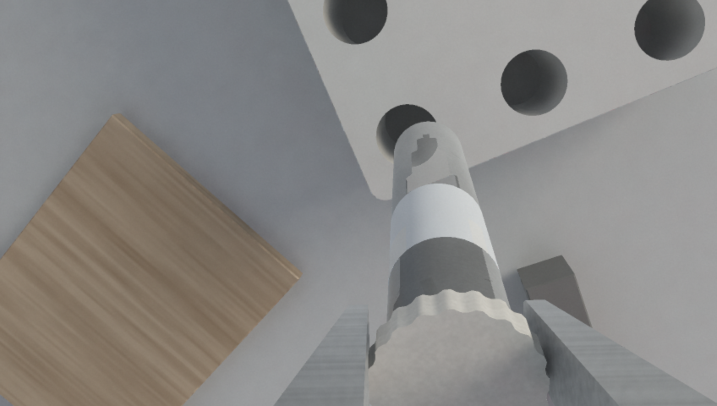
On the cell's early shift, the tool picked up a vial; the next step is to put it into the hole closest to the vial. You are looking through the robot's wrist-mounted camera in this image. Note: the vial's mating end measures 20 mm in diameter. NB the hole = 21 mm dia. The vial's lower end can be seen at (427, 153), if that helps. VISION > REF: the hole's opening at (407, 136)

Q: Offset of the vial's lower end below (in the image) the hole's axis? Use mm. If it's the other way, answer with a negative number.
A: 2.3

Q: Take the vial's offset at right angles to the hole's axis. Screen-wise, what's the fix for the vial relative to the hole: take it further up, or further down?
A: Take it further up on the screen.

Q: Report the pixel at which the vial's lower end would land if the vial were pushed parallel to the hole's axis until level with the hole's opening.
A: (427, 143)

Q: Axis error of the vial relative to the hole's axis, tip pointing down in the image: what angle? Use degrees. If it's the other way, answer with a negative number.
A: -8

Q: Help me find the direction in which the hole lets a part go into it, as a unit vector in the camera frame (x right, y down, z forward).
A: [0.10, -0.21, 0.97]

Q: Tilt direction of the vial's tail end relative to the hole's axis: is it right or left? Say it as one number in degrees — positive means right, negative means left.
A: 2

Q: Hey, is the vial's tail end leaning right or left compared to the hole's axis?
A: right

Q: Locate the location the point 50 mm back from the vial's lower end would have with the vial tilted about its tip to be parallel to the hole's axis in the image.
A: (428, 184)

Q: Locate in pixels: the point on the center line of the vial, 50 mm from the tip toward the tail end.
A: (435, 214)

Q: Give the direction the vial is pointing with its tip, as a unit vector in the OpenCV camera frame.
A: [0.07, -0.35, 0.94]

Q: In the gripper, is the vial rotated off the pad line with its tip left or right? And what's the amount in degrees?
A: right, 3°

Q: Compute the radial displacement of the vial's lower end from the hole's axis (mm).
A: 7.1 mm
